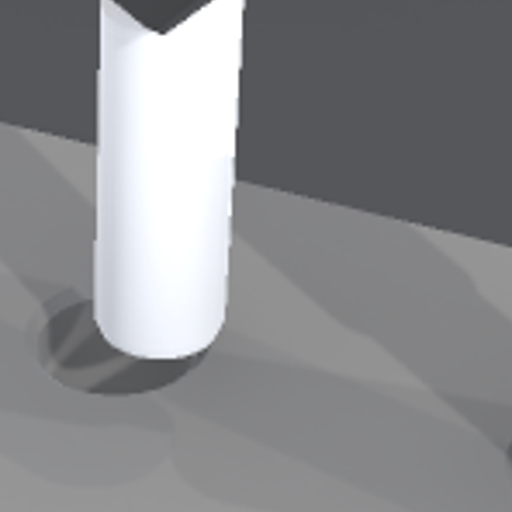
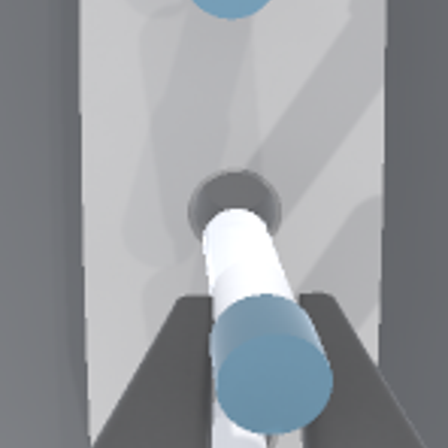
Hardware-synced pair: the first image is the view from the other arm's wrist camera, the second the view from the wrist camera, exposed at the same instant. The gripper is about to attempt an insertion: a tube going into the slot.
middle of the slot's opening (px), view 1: (117, 335)
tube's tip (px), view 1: (159, 326)
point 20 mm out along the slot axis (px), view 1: (114, 59)
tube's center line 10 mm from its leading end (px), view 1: (164, 184)
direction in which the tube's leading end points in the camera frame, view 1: [0.01, 0.75, 0.66]
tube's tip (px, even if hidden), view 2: (235, 237)
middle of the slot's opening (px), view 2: (234, 213)
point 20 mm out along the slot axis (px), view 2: (231, 262)
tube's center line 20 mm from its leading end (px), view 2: (249, 290)
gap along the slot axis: 2 mm
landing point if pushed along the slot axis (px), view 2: (235, 234)
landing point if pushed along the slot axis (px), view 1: (159, 345)
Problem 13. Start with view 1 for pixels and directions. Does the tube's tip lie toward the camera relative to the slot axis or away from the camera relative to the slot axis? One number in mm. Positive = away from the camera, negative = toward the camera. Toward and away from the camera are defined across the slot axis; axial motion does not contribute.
-1
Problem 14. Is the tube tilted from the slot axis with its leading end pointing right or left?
left
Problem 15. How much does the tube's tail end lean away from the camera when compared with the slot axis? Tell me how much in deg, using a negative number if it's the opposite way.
5
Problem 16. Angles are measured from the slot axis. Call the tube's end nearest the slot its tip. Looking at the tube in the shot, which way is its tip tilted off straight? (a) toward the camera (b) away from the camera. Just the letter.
a
